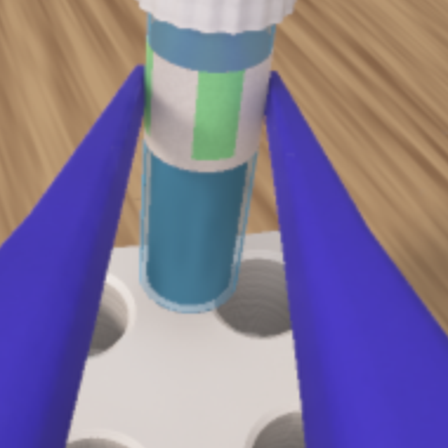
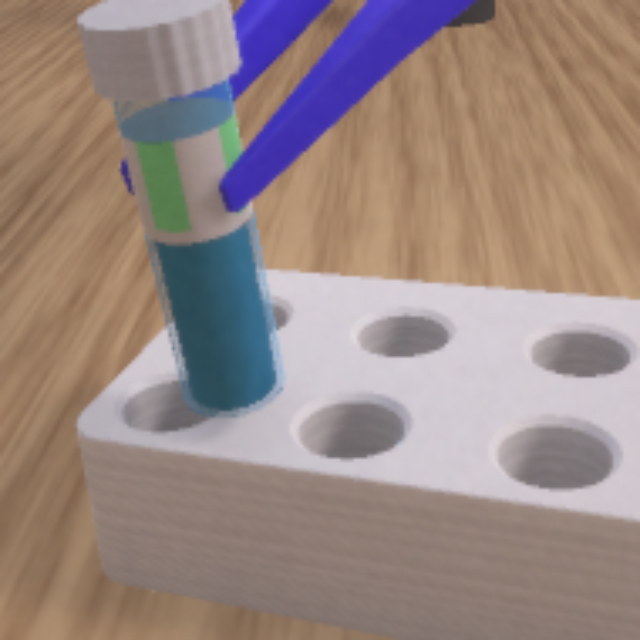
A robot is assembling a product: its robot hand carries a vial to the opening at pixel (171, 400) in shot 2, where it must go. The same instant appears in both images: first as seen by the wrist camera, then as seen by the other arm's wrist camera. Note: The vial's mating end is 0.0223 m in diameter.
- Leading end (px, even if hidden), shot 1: (187, 278)
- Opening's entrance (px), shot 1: (262, 292)
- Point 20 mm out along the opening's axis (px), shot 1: (272, 241)
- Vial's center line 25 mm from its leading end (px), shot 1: (195, 199)
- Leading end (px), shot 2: (235, 389)
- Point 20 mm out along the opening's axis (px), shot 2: (160, 322)
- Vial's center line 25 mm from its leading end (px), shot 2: (214, 291)
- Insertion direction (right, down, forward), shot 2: [0.08, 0.92, 0.39]
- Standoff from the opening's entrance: 6 mm
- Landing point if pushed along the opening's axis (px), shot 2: (238, 414)
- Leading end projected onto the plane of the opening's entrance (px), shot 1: (186, 293)
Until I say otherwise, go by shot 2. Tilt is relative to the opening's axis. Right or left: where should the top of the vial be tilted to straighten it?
right
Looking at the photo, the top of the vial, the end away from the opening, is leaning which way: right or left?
left
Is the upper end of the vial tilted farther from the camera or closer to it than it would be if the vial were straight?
closer
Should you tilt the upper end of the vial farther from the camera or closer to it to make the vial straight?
farther
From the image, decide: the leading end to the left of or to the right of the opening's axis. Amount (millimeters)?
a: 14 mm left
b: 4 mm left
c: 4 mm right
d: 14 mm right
d
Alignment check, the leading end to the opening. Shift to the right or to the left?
Left
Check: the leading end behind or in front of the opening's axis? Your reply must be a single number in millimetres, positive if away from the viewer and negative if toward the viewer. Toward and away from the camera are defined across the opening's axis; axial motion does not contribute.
-10
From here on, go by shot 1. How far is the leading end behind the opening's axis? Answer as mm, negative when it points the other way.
-3
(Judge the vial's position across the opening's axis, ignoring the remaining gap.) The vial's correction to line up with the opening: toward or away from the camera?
Away
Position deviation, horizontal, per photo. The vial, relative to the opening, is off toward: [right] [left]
Left
